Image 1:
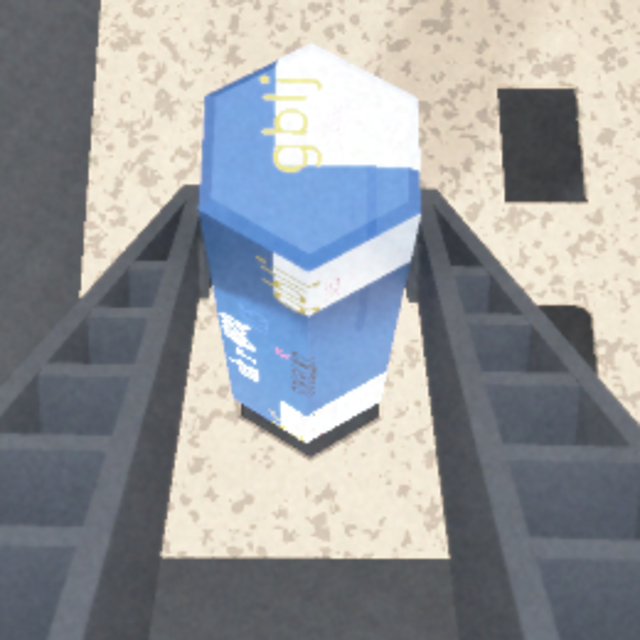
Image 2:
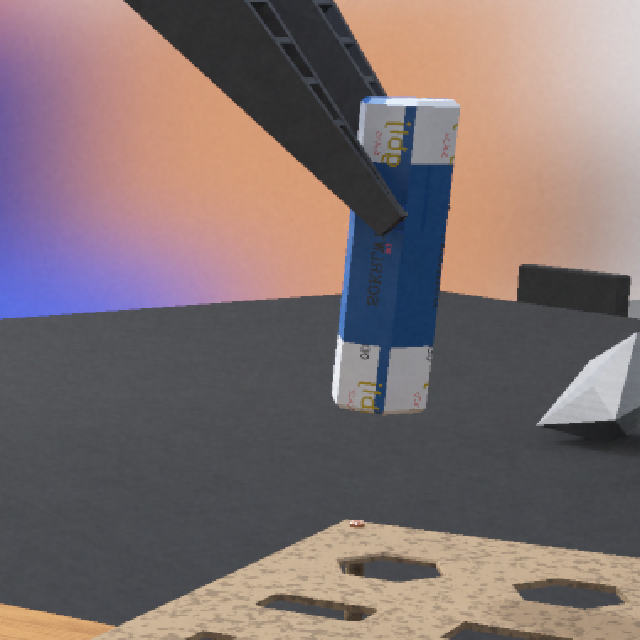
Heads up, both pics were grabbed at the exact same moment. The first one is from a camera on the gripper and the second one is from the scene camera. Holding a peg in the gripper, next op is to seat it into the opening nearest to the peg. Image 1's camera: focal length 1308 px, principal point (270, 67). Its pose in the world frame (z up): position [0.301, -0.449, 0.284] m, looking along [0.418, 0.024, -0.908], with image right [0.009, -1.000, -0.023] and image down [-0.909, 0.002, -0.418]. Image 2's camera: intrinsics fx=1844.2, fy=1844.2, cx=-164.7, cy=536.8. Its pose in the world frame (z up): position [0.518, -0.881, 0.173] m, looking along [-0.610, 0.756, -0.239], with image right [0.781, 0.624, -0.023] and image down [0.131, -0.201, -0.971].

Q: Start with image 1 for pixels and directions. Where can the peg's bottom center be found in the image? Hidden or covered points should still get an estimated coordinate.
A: (306, 359)
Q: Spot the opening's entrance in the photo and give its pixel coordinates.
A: (310, 375)
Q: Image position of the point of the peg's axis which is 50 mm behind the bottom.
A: (308, 235)
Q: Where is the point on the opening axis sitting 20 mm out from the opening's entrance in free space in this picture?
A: (310, 350)
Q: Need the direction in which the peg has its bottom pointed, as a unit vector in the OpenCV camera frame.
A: [0.02, 0.47, 0.88]
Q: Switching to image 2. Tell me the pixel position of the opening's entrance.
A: (391, 567)
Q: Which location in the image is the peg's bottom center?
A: (377, 405)
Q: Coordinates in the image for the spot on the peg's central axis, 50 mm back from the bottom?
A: (399, 200)
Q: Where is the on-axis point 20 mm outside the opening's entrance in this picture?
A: (395, 488)
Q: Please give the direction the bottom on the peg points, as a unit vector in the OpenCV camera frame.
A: [-0.02, 0.96, 0.28]
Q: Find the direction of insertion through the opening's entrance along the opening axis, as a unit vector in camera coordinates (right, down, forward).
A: [0.02, 0.97, 0.24]
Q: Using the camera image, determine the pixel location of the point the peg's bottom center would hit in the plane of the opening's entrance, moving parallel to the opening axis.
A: (370, 563)
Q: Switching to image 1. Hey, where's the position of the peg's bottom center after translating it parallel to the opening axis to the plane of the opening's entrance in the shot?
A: (306, 409)
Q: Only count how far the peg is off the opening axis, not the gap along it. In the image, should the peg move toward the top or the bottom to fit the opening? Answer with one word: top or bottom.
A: top
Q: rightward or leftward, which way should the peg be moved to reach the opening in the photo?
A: rightward
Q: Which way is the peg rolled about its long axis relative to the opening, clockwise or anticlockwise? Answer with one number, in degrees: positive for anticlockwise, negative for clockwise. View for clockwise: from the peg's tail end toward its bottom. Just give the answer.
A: -1
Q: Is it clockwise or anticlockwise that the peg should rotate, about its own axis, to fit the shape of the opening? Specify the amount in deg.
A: Anticlockwise, 1 degree
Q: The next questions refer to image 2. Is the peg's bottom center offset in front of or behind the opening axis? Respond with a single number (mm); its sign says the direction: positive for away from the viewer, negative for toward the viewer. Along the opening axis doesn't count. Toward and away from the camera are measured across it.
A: 3
